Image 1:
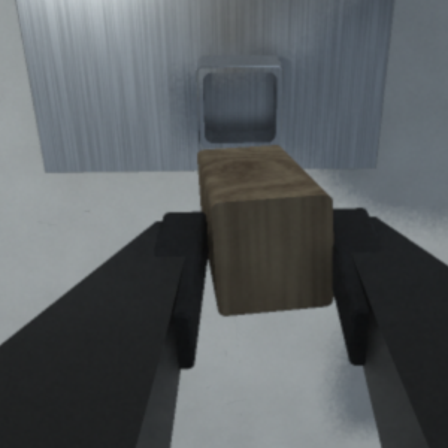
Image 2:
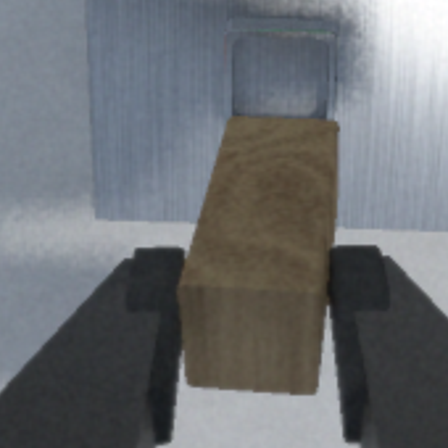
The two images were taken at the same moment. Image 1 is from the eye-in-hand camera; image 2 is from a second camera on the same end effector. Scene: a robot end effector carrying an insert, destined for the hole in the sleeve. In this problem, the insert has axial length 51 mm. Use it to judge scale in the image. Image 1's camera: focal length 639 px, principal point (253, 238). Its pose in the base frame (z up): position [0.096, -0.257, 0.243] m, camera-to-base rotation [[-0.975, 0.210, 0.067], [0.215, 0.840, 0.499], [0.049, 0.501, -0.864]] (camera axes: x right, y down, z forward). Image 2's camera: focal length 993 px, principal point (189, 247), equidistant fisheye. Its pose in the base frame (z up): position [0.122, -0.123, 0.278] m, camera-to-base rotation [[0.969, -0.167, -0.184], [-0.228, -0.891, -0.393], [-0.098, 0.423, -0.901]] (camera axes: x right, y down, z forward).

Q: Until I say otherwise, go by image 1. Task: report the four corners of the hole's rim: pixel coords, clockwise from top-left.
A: (202, 72), (277, 72), (275, 142), (204, 143)

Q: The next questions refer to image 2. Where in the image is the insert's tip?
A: (283, 165)

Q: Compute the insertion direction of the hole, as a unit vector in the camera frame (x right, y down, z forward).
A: [0.10, -0.42, 0.90]

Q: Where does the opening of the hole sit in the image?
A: (280, 84)

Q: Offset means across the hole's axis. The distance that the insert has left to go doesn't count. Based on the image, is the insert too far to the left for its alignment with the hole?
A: No

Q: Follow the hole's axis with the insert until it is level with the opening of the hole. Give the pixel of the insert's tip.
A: (286, 82)

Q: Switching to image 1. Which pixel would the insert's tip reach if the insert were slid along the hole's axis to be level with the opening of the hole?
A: (235, 110)

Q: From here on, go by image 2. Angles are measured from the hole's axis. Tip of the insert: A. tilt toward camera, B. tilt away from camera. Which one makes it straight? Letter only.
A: B

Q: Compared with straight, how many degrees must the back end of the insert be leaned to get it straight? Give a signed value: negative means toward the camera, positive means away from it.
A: -12°

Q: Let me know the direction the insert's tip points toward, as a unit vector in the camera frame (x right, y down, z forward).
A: [0.18, -0.60, 0.78]

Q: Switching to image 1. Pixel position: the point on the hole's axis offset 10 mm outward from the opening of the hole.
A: (241, 118)

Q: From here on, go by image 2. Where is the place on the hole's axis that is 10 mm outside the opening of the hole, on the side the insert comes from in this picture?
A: (279, 96)

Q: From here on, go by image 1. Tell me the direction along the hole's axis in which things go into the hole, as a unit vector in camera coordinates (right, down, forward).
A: [-0.05, -0.50, 0.86]

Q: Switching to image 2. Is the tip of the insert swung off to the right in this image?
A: Yes.

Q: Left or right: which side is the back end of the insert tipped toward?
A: Left

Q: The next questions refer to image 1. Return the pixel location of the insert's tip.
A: (241, 189)

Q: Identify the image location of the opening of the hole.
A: (240, 108)

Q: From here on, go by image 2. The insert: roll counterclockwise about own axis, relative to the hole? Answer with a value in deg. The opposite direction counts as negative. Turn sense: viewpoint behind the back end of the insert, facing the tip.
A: 2

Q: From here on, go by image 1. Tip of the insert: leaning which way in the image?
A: Left

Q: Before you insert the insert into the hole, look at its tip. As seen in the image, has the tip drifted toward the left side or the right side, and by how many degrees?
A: The left side, 6 degrees
